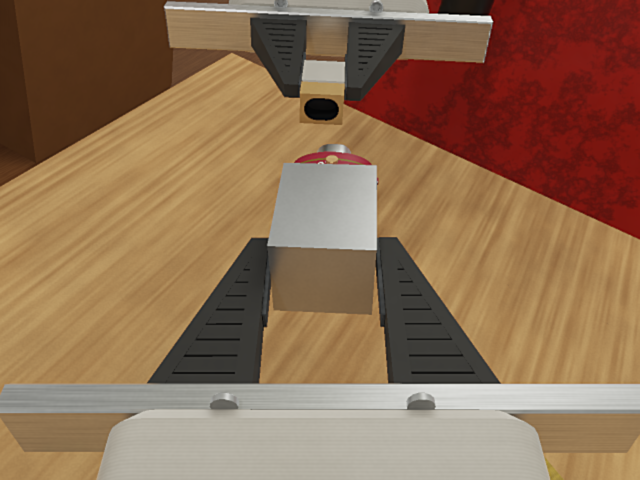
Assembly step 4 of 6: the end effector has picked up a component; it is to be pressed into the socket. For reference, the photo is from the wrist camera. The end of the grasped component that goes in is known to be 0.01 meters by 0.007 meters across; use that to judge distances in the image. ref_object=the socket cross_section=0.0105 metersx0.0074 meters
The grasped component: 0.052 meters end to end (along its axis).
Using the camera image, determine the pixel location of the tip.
(334, 153)
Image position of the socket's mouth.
(321, 109)
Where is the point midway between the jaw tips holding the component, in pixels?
(324, 243)
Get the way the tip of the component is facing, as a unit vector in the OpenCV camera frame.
[0.07, -0.67, 0.74]
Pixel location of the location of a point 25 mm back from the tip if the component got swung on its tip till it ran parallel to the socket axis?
(331, 205)
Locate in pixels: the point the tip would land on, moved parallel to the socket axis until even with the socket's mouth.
(334, 133)
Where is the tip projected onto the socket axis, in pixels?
(319, 128)
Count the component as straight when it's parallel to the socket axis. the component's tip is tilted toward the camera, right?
yes
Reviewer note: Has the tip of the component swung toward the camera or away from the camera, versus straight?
The tip has swung 2° toward the camera.
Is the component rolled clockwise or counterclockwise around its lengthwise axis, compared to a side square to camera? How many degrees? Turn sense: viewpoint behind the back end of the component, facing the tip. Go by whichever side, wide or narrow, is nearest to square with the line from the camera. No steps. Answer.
4° counterclockwise
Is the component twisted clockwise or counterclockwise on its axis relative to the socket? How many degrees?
2° counterclockwise
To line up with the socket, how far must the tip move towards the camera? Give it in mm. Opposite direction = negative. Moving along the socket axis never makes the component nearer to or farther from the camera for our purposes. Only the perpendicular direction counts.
8
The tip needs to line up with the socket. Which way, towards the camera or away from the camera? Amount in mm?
8 mm towards
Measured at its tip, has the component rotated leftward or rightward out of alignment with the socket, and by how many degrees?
Rightward, 2°
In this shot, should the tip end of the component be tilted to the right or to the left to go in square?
It should be tilted to the left.
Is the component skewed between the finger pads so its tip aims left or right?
right
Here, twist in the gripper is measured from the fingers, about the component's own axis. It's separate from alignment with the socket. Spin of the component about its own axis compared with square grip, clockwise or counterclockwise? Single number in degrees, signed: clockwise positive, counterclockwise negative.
0
